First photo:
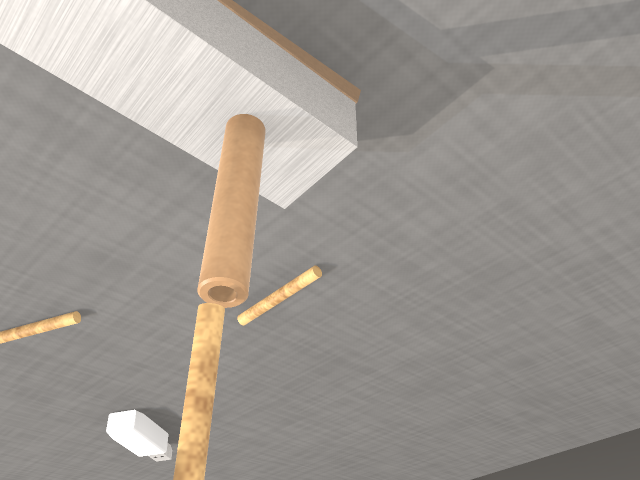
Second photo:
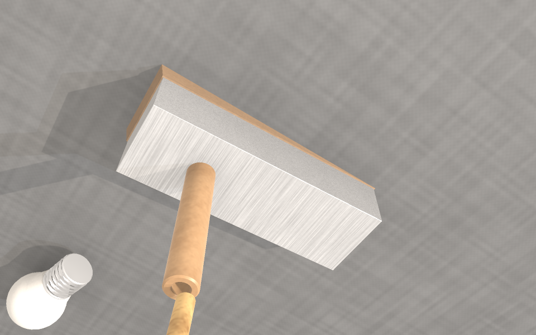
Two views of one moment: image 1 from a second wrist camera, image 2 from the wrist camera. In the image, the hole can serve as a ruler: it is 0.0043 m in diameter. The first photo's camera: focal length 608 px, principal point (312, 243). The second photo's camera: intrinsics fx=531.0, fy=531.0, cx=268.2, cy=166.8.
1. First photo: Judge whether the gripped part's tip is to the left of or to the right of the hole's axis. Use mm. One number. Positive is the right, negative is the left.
-1.4
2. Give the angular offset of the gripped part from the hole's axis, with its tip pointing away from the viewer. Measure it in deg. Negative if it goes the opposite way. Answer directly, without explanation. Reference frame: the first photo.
-13
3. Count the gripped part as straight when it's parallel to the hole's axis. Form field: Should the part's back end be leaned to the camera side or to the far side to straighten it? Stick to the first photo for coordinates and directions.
The back end should be leaned 13° to the camera side.
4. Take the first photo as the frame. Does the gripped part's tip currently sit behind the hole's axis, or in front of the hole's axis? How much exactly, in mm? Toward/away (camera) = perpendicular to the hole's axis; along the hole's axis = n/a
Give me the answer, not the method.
0.1 mm in front
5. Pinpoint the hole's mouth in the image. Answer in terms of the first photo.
(222, 294)
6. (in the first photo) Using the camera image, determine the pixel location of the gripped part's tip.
(211, 308)
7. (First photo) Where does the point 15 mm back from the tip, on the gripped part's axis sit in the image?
(198, 408)
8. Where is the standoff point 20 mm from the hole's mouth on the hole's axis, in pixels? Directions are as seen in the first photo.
(205, 417)
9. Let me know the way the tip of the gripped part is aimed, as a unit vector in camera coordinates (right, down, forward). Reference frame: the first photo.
[0.05, -0.88, 0.47]
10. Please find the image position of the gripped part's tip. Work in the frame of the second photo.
(185, 300)
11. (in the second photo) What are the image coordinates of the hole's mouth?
(180, 289)
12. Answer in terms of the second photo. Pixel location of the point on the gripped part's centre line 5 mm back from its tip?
(181, 316)
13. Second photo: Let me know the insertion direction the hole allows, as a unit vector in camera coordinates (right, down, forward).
[0.00, -0.58, 0.81]
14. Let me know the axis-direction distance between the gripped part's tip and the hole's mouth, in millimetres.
2.8
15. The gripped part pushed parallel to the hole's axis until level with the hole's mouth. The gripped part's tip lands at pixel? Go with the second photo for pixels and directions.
(187, 290)
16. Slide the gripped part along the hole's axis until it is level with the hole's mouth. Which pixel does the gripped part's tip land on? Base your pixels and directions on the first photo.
(213, 293)
